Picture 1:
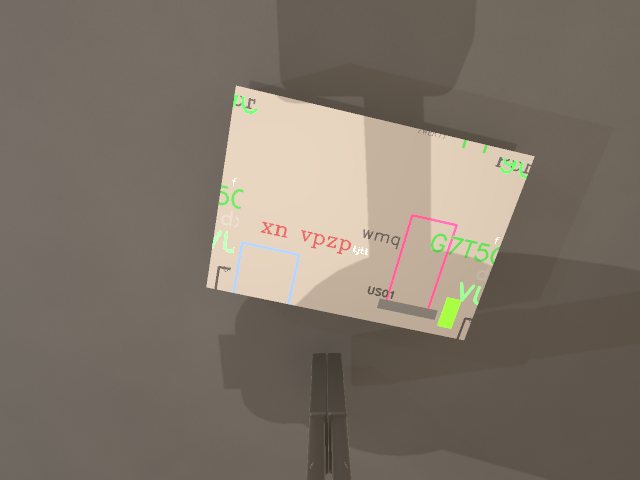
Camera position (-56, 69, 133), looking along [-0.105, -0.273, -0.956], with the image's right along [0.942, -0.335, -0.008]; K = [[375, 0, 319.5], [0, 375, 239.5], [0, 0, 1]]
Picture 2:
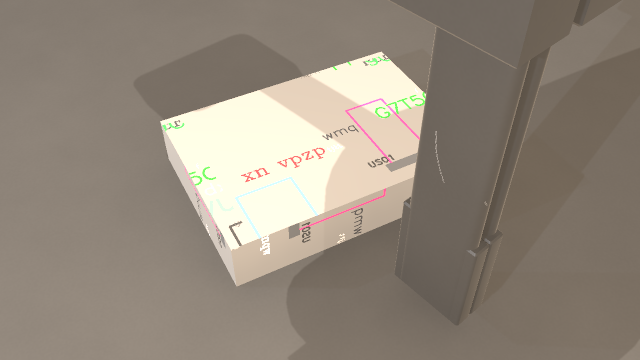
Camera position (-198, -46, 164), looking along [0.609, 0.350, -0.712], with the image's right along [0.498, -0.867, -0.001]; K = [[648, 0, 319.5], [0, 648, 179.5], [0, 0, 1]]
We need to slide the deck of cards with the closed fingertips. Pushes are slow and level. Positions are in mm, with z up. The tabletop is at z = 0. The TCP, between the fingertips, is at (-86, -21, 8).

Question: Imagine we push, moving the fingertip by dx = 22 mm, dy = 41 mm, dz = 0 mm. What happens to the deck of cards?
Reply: It slides along with almost no turn.

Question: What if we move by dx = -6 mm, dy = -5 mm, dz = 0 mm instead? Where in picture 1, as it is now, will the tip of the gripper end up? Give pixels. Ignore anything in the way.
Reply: (316, 393)

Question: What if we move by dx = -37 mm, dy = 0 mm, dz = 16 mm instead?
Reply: (232, 435)

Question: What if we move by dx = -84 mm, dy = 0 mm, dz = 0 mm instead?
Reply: (137, 435)

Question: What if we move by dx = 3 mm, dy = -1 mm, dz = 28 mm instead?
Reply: (338, 437)
